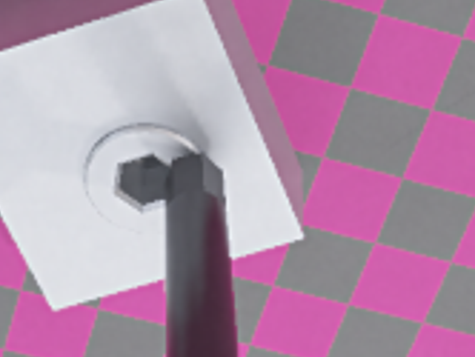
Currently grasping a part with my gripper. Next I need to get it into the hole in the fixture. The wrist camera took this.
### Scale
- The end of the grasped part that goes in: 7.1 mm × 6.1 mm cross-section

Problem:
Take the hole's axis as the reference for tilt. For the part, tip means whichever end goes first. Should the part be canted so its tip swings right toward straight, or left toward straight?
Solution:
Right
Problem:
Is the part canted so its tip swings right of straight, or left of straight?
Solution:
Left
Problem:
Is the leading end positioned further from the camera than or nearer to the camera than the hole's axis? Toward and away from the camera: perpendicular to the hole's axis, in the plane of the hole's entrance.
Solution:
nearer
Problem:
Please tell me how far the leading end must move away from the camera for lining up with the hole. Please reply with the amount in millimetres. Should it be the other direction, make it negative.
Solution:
1.8
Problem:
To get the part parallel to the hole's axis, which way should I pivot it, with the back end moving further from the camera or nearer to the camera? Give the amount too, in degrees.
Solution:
further, 6 degrees
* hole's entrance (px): (147, 183)
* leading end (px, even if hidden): (193, 176)
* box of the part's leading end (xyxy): [169, 154, 218, 198]
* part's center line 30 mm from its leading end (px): (200, 314)
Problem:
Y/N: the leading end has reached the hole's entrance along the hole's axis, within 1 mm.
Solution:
yes
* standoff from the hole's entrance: 0.5 mm
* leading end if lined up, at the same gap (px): (146, 185)
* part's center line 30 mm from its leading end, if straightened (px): (183, 338)
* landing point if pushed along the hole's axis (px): (193, 174)
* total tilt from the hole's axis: 7 degrees
